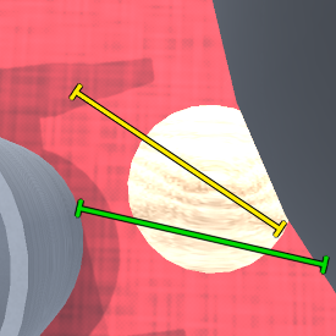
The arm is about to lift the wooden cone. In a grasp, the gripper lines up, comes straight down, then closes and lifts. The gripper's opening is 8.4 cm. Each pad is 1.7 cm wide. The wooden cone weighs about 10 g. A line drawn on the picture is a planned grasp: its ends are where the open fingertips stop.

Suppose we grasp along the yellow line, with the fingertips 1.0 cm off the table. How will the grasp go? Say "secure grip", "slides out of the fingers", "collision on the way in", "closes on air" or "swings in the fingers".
slides out of the fingers
